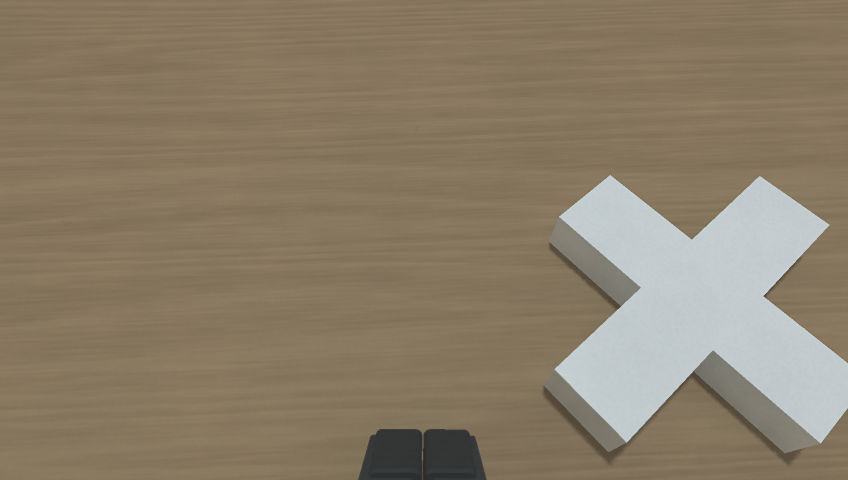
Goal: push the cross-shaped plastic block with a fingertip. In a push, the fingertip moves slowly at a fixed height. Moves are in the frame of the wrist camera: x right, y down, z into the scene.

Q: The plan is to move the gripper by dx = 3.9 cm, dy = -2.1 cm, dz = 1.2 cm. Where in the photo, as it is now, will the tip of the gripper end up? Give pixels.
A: (595, 363)

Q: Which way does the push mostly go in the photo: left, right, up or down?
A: right

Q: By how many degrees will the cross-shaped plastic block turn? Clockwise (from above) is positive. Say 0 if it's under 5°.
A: 0
